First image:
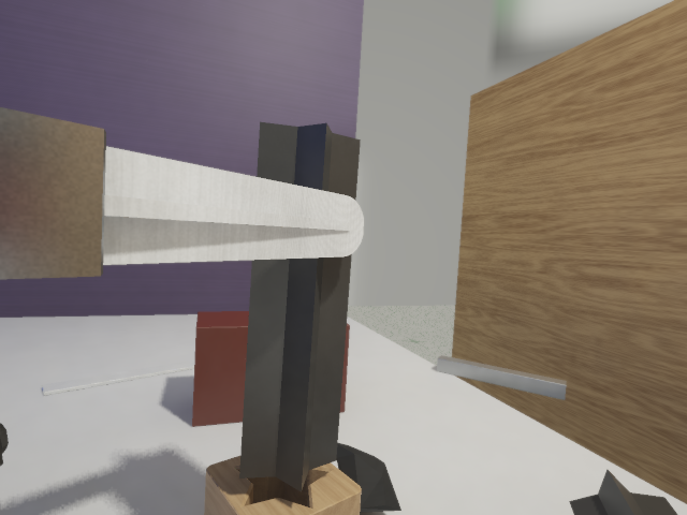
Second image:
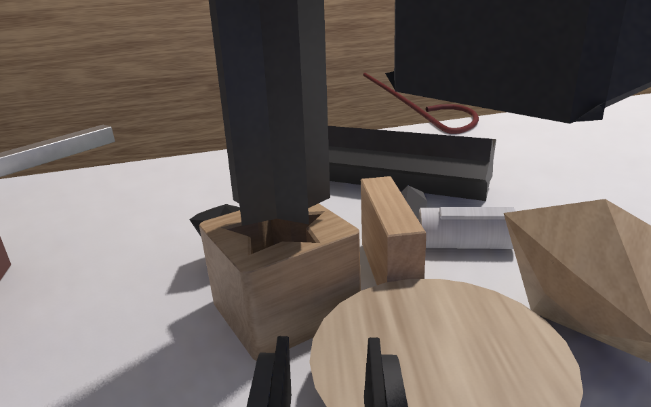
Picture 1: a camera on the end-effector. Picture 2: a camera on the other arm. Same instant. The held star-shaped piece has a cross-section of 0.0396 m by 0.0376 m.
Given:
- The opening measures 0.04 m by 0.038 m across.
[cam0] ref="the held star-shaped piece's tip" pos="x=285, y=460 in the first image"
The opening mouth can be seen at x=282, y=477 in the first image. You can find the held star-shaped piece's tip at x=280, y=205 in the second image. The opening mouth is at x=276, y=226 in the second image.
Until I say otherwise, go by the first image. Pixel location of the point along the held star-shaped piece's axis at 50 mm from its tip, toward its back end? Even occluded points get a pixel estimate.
x=293, y=340
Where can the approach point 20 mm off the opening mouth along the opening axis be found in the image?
x=284, y=430
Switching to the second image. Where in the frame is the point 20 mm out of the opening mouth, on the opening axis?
x=271, y=180
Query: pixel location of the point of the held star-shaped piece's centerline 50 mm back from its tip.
x=269, y=76
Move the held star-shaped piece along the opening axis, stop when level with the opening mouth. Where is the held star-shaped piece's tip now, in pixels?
x=282, y=225
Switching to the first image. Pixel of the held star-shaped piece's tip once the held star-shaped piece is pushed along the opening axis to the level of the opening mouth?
x=284, y=480
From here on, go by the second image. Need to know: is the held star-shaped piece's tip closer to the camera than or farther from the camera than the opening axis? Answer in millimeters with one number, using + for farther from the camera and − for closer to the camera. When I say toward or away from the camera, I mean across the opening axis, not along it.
1
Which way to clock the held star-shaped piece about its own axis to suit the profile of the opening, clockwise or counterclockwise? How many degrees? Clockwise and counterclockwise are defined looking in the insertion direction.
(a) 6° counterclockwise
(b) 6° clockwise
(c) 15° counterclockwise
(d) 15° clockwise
c
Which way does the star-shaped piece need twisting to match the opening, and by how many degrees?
Counterclockwise, 15°
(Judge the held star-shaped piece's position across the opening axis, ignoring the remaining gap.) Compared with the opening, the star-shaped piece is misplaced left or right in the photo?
Right
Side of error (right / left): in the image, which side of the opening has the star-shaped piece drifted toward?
Right
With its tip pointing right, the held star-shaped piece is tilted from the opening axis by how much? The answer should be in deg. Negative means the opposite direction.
-1
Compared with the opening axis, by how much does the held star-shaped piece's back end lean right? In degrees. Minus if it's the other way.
1
